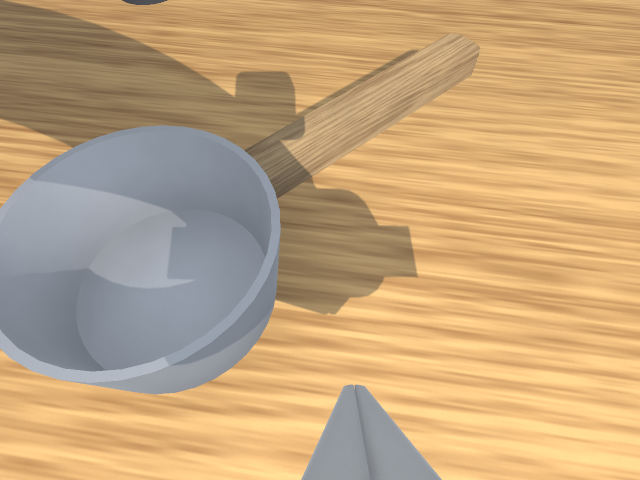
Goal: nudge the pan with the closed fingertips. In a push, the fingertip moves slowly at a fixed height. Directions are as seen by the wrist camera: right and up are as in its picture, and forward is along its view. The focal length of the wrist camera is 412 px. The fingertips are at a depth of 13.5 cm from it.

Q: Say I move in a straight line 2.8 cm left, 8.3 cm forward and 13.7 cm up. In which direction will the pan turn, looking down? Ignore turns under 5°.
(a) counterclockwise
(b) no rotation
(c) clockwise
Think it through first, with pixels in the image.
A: The push goes from [354, 390] to [288, 73].
In the image, it goes mostly up.
The center of mass is at [185, 253]. Projected to the push's height, it's at [168, 224].
The push's line passes right of the center of mass.
Pushing up, right of the center of mass, turns it counterclockwise.
Answer: a
